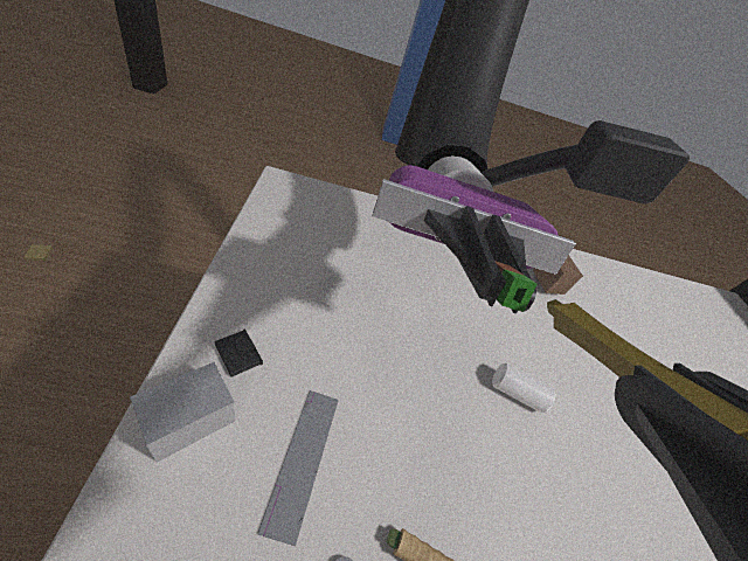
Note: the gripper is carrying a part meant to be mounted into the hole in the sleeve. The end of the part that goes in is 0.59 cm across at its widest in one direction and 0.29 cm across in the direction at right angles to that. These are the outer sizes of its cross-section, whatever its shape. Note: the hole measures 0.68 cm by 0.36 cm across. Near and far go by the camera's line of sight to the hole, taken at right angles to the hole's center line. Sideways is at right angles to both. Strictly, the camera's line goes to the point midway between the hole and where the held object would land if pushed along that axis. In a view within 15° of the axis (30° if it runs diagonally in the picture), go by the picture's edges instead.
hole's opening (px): (519, 295)
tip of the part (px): (548, 304)
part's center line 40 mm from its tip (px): (617, 354)
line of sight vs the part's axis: 33°
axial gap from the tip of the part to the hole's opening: 2 mm
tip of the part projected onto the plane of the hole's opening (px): (545, 302)
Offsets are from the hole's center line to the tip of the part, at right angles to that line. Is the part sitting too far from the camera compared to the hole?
Yes
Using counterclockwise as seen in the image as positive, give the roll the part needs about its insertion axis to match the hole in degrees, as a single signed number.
-27
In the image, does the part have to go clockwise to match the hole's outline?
Yes.
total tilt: 0°
